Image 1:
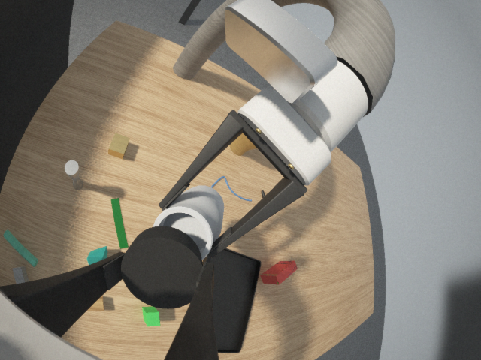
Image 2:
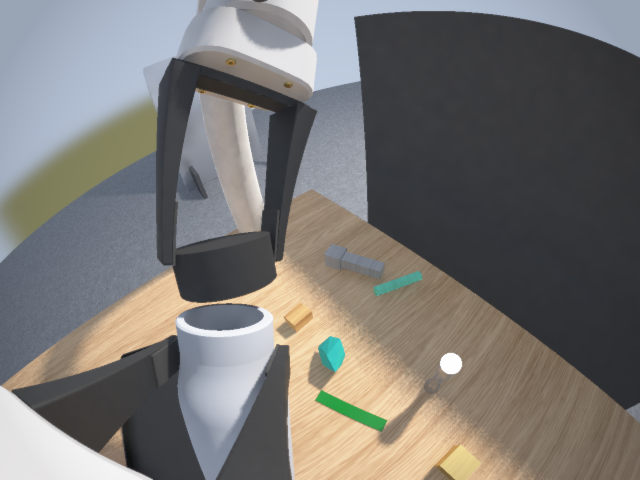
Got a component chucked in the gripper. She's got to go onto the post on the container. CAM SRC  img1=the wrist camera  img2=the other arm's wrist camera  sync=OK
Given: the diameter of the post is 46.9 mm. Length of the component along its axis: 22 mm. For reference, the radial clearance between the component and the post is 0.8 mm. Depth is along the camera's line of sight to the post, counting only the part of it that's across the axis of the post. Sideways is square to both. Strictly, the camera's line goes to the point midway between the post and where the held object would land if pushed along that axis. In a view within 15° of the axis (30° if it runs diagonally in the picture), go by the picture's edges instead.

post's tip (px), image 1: x=181, y=237
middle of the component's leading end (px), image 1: x=165, y=260
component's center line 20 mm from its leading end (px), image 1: x=162, y=274
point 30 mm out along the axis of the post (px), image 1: x=170, y=253
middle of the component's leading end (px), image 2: x=228, y=283
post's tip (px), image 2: x=223, y=315
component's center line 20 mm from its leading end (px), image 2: x=220, y=246
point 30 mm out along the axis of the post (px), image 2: x=220, y=252
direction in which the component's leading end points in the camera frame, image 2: [0.14, 0.98, 0.17]
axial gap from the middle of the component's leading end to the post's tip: 12.2 mm
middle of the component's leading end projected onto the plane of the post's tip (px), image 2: x=229, y=305
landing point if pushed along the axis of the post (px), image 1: x=169, y=254
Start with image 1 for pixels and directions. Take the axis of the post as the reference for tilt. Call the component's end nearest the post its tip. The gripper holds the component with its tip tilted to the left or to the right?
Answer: The tip is tilted to the left.
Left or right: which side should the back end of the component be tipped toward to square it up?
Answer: Left
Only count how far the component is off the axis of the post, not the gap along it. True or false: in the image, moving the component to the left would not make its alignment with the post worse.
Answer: False
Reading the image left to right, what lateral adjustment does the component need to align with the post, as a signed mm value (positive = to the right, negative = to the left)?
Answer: +10.3 mm
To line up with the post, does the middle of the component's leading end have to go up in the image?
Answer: yes
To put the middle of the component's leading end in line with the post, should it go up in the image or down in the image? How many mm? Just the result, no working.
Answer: up, 14.0 mm
